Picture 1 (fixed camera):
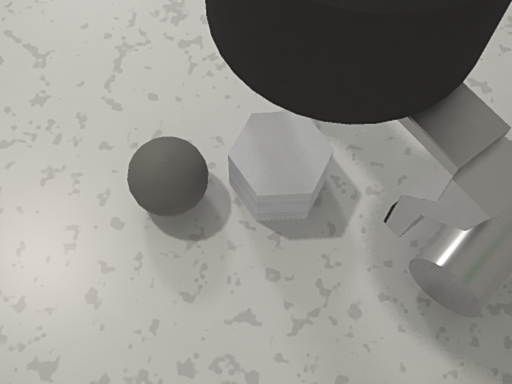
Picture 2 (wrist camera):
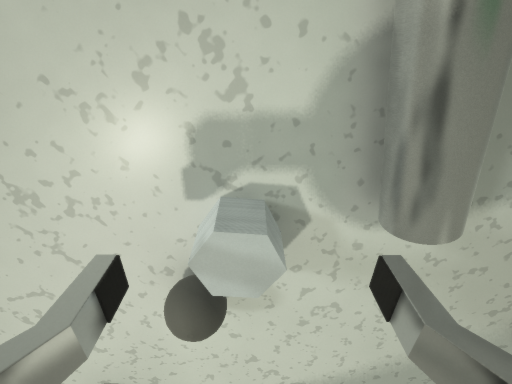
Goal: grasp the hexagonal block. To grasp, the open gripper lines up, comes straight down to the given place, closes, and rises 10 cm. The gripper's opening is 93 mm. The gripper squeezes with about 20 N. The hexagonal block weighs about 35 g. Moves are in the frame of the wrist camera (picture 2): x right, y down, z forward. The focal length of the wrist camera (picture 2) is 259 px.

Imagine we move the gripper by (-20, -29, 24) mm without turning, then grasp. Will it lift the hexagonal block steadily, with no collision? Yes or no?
No

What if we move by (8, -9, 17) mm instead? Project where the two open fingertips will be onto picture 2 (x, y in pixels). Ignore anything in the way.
(164, 237) and (374, 238)

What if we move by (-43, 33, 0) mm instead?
(8, 360) and (259, 358)

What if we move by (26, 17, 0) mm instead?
(195, 317) and (442, 316)

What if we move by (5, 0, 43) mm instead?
(174, 246) and (346, 247)
